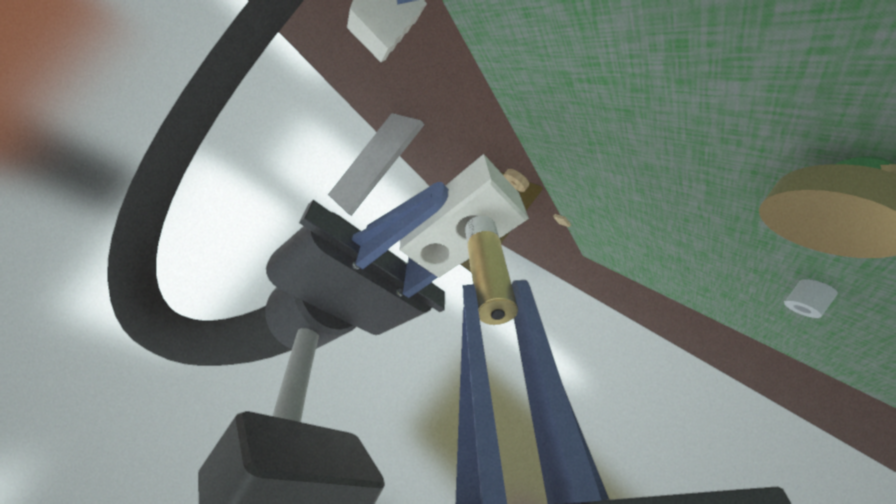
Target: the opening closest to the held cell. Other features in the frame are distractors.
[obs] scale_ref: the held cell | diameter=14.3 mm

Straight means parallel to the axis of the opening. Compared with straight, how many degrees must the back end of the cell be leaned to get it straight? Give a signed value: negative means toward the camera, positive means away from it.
+4°

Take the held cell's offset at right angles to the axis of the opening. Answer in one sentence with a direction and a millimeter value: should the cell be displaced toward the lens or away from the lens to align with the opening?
It should be displaced 4.1 mm away from the lens.

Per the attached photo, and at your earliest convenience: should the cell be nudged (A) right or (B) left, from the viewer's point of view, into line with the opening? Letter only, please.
B
